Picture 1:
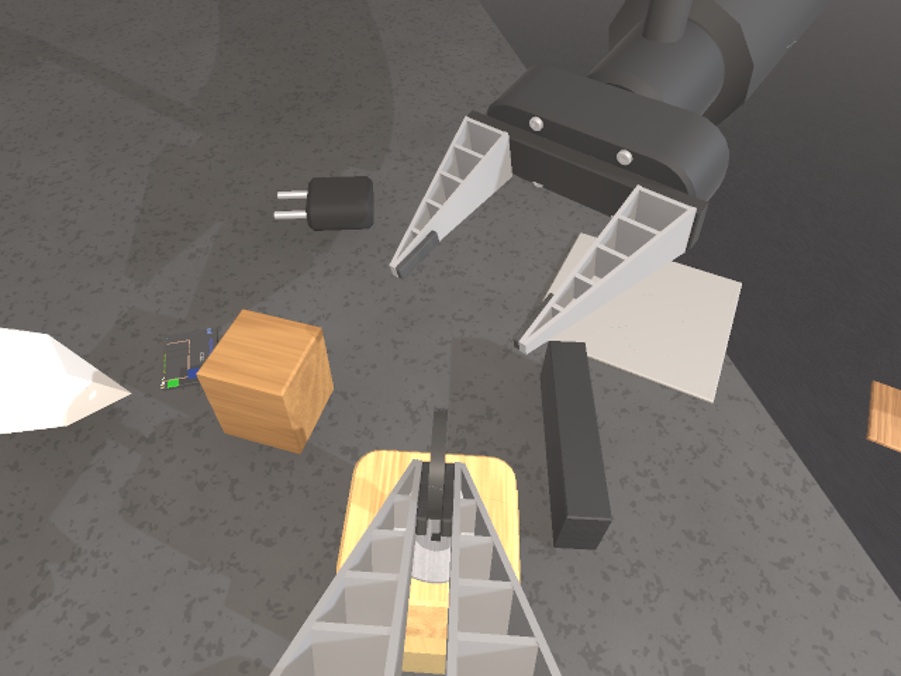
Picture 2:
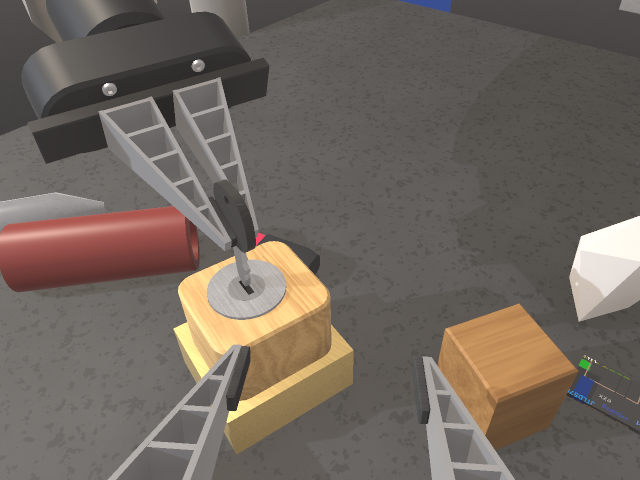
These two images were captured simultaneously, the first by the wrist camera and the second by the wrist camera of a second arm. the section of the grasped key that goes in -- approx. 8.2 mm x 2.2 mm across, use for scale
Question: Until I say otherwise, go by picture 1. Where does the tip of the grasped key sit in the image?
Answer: (436, 523)

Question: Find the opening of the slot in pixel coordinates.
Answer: (436, 526)

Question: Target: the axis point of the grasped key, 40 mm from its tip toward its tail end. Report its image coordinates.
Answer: (438, 448)

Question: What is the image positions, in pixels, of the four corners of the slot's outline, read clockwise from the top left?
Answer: (432, 511), (442, 511), (440, 541), (430, 540)

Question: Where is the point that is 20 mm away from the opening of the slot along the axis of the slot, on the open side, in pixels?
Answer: (437, 493)

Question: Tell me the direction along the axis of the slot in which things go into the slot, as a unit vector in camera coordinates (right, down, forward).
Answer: [-0.02, 0.66, 0.75]

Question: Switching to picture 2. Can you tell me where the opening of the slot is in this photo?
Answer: (246, 286)

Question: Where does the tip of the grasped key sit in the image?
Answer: (246, 283)

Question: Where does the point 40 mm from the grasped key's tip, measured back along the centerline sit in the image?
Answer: (231, 200)

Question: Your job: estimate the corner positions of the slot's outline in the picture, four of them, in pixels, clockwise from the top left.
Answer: (238, 281), (244, 278), (254, 292), (248, 295)

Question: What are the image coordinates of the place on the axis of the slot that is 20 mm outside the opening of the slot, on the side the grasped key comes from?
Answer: (239, 248)

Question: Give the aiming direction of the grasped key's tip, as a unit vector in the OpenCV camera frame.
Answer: [0.01, 0.74, 0.67]

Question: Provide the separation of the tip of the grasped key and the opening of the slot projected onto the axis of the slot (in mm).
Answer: 2 mm

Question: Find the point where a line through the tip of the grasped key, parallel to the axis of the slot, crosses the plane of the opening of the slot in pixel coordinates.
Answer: (246, 286)

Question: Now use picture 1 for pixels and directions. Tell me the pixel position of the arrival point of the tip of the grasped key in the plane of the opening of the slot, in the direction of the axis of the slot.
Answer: (436, 525)

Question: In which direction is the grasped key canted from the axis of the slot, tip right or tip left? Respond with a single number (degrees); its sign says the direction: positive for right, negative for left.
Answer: 0

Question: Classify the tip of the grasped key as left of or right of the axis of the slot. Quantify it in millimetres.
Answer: 0 mm

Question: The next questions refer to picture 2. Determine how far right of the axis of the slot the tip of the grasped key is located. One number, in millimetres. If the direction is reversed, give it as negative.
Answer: 0
